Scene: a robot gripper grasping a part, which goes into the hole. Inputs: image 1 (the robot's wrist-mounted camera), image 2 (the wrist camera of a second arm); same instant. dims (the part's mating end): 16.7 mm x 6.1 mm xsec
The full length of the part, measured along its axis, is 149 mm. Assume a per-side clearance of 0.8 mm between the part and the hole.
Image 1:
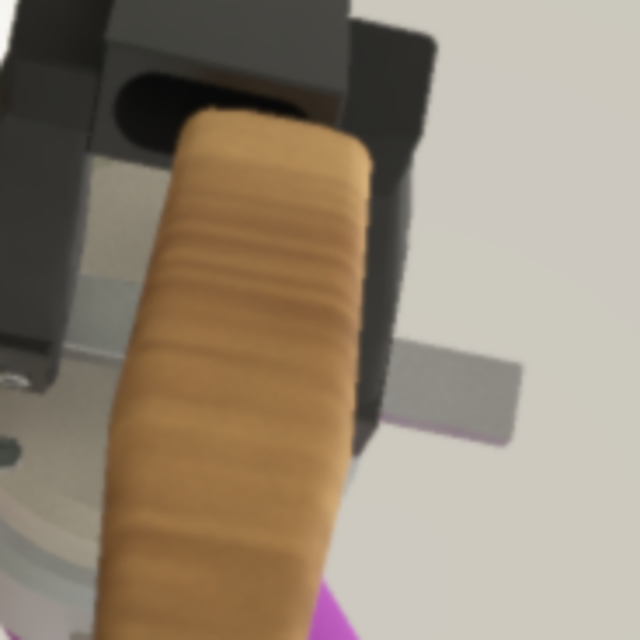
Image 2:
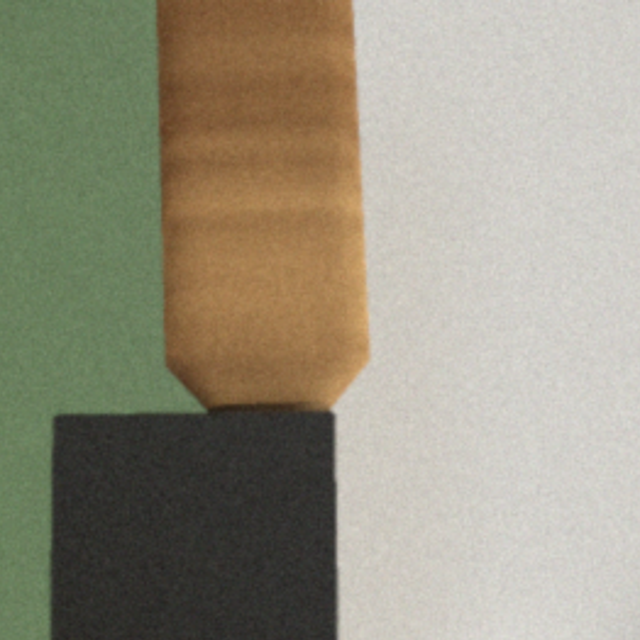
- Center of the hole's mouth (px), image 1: (214, 125)
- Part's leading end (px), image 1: (278, 137)
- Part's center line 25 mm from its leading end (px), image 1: (259, 254)
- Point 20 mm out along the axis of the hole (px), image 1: (199, 224)
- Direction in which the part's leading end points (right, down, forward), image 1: [0.02, -0.54, 0.84]
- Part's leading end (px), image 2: (269, 409)
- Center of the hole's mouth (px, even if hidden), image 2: (199, 428)
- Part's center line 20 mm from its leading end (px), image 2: (261, 178)
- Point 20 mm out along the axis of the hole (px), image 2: (198, 191)
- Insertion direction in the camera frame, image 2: [0.01, 0.99, -0.14]
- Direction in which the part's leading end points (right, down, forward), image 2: [0.04, 0.98, -0.18]
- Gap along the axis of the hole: 1.7 mm
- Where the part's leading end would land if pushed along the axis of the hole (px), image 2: (269, 429)
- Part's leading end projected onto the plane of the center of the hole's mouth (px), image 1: (278, 130)

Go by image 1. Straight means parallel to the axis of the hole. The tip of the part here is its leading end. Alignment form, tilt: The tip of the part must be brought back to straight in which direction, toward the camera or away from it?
The tip must be brought back 2° toward the camera.

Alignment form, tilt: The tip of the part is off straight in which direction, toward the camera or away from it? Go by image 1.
The tip is off straight by 2° away from the camera.

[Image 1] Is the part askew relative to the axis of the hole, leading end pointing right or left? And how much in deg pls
1° right

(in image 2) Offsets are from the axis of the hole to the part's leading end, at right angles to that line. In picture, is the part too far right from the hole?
Yes

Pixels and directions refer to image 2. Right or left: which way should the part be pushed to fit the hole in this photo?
It should be pushed to the left.
